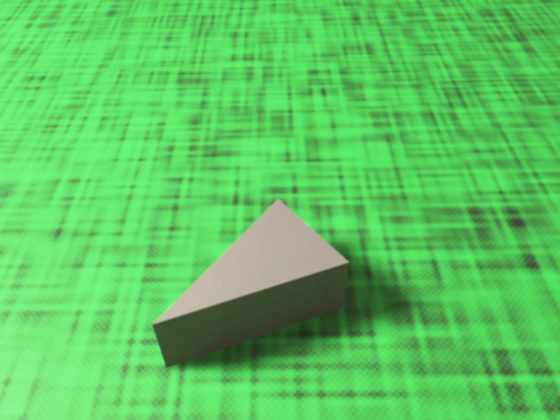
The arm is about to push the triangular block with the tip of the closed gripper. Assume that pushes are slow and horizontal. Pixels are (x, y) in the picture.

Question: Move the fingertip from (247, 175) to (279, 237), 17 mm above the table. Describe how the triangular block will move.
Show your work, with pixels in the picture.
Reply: In the picture, it goes mostly down.
The center of mass is at (264, 281). Projected to the push's height, it's at (264, 271).
The push's line passes right of the center of mass.
Pushing down, right of the center of mass, turns it clockwise.
Answer: It slides, and turns clockwise by about 25° (seen from above).
